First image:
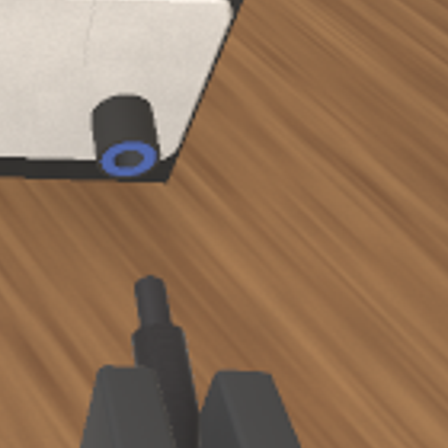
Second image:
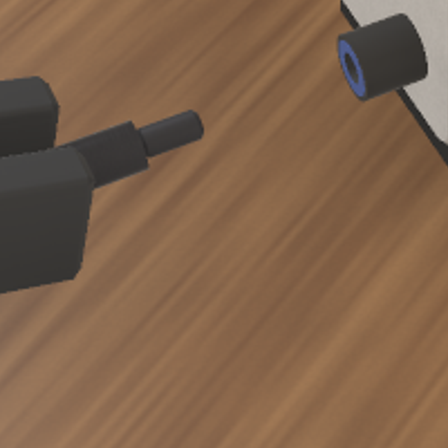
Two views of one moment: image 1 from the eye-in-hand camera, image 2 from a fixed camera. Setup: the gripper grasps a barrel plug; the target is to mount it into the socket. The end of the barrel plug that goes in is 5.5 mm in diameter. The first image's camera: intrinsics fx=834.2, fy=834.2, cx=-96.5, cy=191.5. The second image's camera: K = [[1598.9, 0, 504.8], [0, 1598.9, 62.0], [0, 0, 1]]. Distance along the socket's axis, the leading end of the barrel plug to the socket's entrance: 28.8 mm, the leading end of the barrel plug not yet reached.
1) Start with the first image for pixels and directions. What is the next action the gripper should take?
It's lined up and straight, so guide it straight in.
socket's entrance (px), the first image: [128, 159]
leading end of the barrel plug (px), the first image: [148, 281]
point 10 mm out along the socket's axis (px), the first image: [134, 198]
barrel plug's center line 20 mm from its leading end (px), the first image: [165, 384]
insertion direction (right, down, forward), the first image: [0.04, -0.79, 0.61]
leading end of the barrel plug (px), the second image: [199, 122]
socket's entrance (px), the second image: [351, 68]
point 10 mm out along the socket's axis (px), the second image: [300, 87]
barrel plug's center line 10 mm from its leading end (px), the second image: [144, 142]
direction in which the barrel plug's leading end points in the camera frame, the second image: [0.87, -0.33, 0.36]
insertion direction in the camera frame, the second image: [0.87, -0.33, 0.35]
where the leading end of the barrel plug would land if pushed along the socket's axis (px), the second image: [351, 67]
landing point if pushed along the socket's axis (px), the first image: [128, 158]
